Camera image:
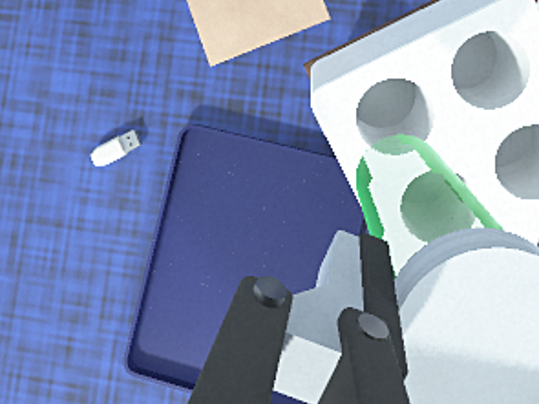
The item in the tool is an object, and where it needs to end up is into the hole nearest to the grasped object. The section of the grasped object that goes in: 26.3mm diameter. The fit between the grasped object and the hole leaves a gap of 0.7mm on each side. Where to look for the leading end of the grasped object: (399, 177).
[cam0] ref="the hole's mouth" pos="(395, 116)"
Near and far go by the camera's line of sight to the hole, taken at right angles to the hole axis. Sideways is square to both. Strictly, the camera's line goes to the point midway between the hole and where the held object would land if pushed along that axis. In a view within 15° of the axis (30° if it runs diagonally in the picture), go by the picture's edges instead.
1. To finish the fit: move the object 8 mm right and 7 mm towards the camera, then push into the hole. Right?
Yes. It's already straight, so go ahead.

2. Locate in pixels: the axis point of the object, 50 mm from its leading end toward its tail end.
(440, 250)

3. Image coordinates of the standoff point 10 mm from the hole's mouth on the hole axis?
(399, 124)

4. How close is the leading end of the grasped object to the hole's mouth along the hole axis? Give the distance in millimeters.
36 mm

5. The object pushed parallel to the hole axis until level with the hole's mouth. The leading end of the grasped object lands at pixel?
(384, 143)

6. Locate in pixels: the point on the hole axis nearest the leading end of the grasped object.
(412, 146)

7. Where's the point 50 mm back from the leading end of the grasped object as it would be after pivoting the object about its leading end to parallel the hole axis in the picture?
(435, 258)
